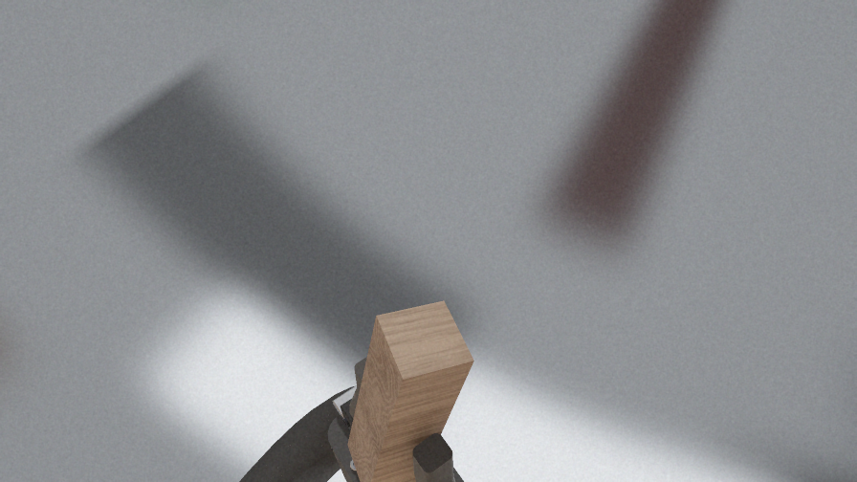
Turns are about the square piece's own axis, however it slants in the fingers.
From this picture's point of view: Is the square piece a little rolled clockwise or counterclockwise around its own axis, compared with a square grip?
Clockwise

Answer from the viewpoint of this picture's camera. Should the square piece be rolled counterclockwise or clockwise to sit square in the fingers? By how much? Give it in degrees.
Counterclockwise, 14°

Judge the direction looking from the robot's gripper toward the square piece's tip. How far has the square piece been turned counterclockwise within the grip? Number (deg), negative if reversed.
14

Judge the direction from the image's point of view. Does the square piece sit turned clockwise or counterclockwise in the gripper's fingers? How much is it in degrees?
Clockwise, 14°
